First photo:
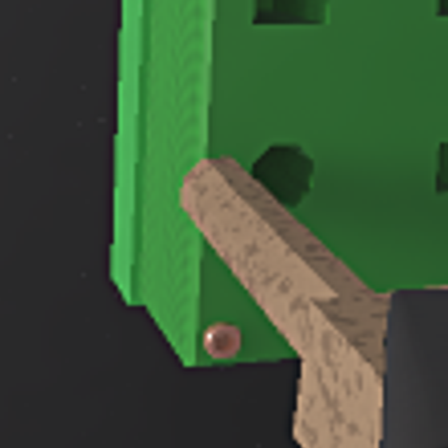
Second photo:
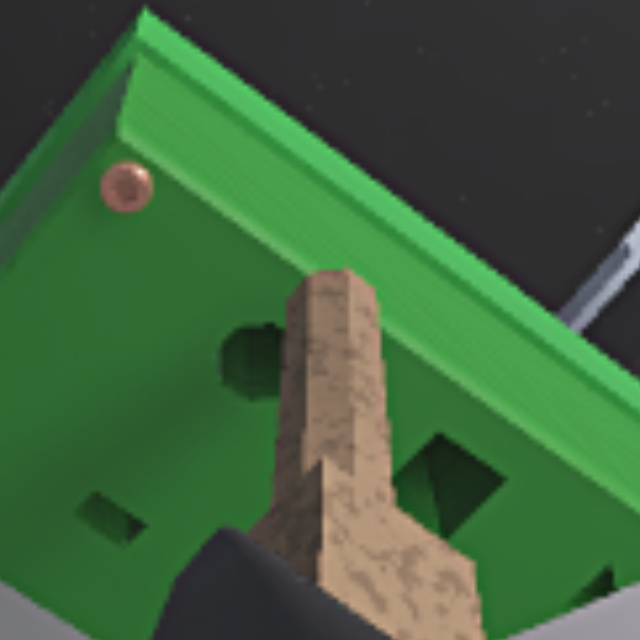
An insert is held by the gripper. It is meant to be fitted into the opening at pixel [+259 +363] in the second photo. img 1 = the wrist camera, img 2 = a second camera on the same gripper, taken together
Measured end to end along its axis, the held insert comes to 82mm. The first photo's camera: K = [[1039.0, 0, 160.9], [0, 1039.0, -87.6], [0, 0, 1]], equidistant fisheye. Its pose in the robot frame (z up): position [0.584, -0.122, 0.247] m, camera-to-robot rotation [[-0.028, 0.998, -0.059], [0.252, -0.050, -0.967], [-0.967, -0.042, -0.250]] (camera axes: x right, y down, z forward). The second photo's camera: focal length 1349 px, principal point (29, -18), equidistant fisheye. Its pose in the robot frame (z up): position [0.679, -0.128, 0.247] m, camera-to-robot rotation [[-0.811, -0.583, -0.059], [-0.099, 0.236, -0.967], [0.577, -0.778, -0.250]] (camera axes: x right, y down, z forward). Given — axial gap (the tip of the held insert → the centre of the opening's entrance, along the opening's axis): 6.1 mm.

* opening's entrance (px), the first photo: (282, 177)
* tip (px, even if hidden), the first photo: (213, 188)
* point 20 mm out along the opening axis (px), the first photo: (331, 210)
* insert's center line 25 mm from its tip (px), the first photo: (268, 249)
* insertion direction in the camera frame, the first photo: [-0.25, -0.01, 0.97]
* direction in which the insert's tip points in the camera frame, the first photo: [-0.25, -0.08, 0.97]
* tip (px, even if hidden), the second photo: (332, 308)
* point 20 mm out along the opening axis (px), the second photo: (260, 442)
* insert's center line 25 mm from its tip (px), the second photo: (333, 400)
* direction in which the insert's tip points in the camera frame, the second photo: [0.20, -0.16, 0.97]
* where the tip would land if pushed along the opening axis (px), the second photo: (329, 287)
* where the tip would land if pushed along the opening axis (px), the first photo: (202, 179)
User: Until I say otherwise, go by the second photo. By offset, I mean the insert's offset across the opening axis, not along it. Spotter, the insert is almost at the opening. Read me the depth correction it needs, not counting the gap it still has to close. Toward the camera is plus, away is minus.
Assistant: -9.9 mm
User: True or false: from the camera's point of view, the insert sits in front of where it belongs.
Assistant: True
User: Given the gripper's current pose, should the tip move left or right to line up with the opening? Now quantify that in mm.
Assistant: 9.6 mm left
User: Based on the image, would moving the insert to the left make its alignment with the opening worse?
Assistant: No
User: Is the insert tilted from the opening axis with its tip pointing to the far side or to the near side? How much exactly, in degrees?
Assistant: 2.7° to the far side
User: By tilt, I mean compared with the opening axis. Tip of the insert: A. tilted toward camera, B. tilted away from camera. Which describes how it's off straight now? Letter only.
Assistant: B
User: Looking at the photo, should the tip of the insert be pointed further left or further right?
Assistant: It should be pointed further left.
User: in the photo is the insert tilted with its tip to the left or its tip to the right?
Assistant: right
